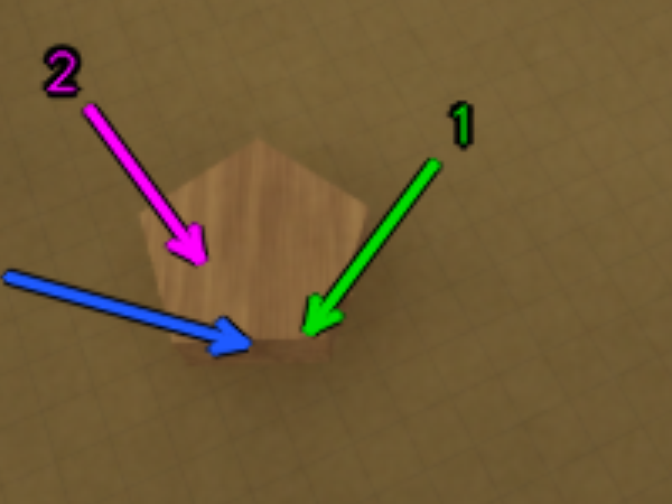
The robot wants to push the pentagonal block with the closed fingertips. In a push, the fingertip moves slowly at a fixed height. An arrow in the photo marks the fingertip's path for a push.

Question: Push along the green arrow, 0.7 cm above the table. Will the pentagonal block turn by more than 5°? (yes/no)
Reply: yes
